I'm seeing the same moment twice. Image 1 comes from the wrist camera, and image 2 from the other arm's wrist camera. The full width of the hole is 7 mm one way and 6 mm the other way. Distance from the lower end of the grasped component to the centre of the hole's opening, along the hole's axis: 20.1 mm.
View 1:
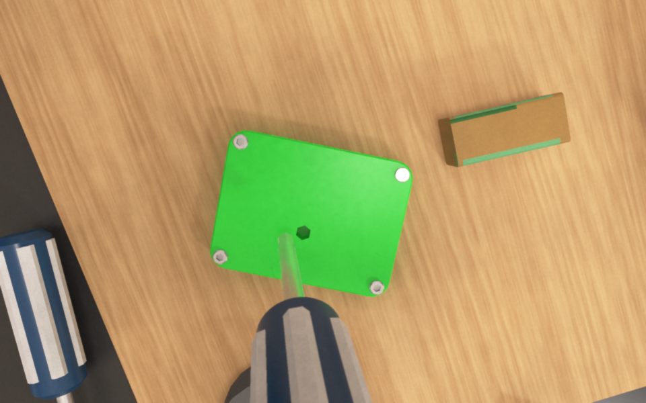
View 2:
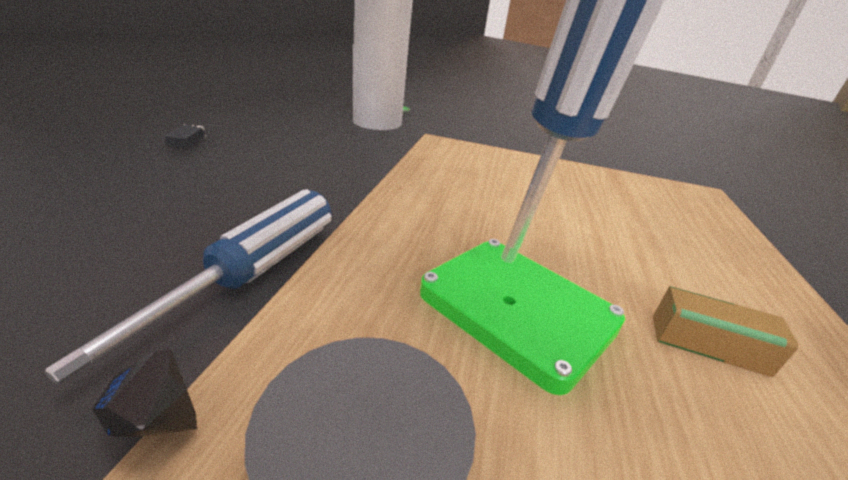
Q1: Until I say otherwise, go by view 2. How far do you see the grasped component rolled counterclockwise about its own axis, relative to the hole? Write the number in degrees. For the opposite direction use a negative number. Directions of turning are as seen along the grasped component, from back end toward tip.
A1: 11

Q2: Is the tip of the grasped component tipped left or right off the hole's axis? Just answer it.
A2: Left

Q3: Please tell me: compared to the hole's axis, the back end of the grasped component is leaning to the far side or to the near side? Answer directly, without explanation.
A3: Near side

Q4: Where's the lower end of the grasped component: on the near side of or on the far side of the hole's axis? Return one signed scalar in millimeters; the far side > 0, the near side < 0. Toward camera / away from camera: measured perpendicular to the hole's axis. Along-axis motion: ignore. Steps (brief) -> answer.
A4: View 2: tip at (507, 258), hole at (509, 300)
View 1: tip at (285, 239), hole at (303, 232)
Let g be the gap along the axis, d the offset away from view 2's camera, and s the offset to the right in view 2
s ≈ -5.7 mm
In view 2 it looks 17.7 mm out along the axis: 0.79 g + 0.61 d + 0.01 s = 17.7
In view 1 it looks 4.2 mm out along the axis: 0.21 g - 0.86 d - 0.46 s = 4.2
Solving: g = 20.1 mm, d = 3.1 mm
Answer: 3.1
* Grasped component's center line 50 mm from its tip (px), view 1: (294, 300)
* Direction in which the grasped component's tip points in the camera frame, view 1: [-0.14, -0.28, 0.95]
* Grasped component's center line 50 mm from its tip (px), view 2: (545, 166)
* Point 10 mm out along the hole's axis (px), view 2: (514, 283)
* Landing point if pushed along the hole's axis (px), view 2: (498, 293)
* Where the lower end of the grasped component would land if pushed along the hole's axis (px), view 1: (289, 229)
